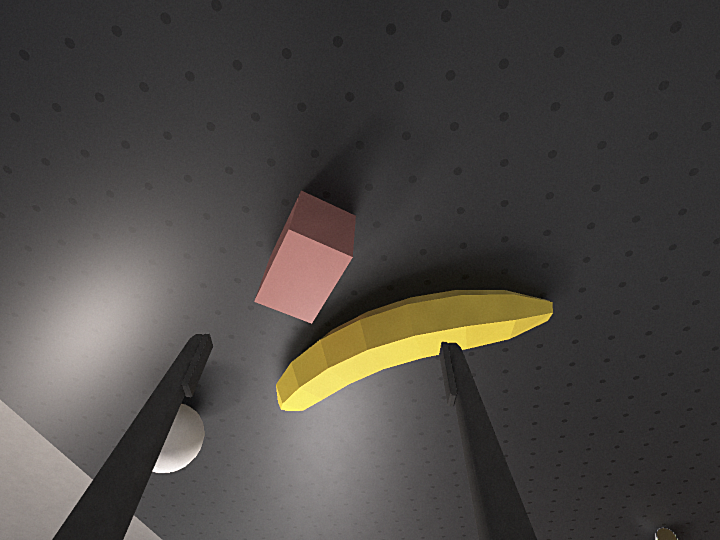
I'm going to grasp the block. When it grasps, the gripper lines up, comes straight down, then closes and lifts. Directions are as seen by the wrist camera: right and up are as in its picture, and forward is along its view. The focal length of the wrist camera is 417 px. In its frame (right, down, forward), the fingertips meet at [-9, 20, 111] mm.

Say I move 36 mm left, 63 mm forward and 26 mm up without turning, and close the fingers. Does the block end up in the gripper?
No.

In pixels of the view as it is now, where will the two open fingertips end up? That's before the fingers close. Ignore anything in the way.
[180, 252] and [325, 256]

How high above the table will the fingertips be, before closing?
15 mm
